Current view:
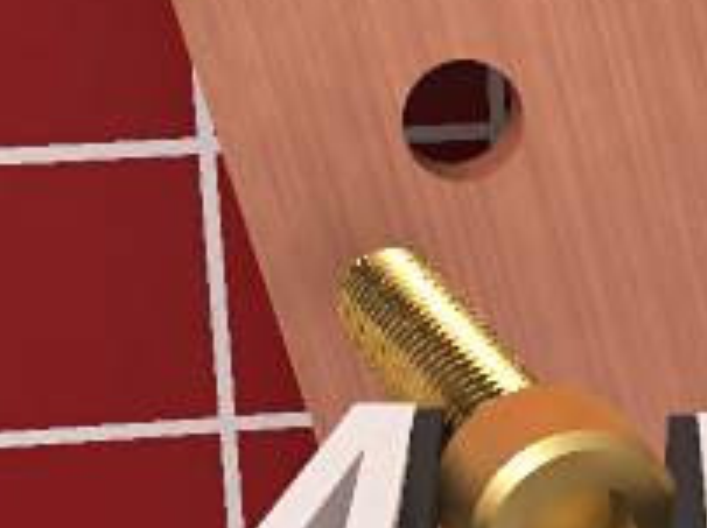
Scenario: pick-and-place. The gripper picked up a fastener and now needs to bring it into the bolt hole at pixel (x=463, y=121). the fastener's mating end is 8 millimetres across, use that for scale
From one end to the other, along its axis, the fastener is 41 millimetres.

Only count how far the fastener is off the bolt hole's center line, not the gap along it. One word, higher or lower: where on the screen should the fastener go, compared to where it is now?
higher

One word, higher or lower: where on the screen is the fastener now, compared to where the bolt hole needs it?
lower

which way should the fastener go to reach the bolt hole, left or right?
right

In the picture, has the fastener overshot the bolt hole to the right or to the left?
It has overshot to the left.

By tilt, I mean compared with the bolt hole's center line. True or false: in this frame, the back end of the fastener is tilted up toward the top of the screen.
False

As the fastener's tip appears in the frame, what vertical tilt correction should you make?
Tip tilted down

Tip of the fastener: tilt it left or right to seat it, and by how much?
Right by 10°

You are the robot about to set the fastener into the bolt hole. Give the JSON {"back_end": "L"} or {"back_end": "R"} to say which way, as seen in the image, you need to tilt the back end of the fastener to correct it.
{"back_end": "L"}
